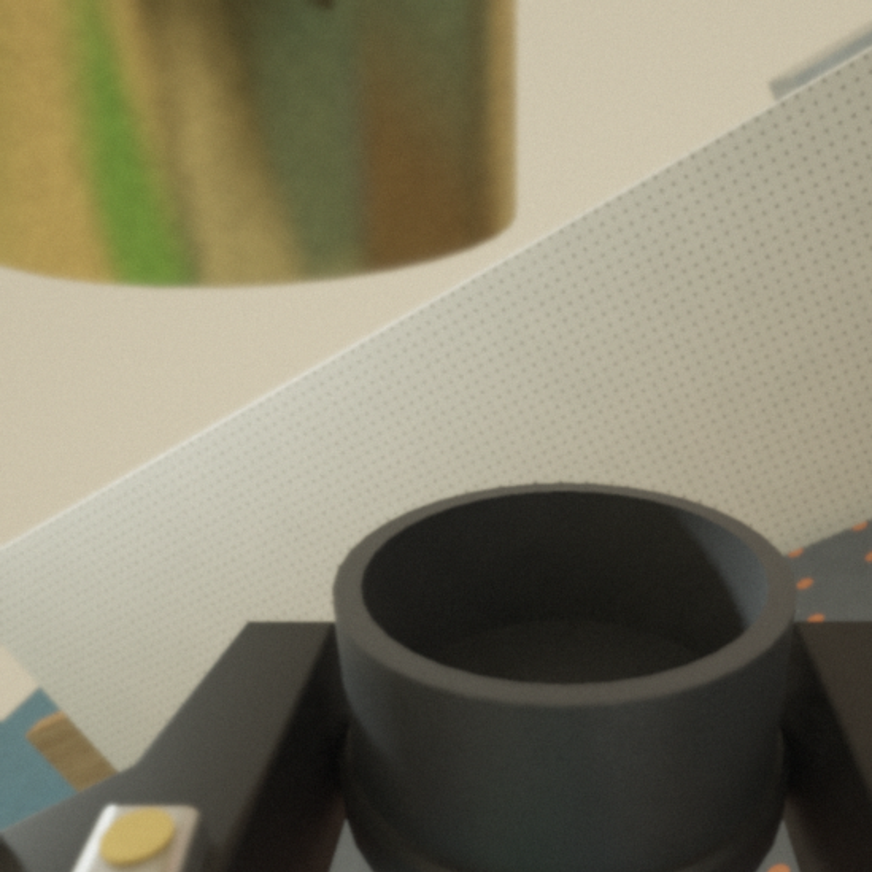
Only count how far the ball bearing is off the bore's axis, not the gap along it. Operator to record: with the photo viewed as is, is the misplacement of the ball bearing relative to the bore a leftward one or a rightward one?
Leftward
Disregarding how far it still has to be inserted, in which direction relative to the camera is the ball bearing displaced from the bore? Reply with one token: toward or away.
toward
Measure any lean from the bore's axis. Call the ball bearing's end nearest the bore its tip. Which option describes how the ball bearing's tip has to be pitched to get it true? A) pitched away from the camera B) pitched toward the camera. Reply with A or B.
B
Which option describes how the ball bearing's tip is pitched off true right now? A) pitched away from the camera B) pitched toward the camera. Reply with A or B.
A
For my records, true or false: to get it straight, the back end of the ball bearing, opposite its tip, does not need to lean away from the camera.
False
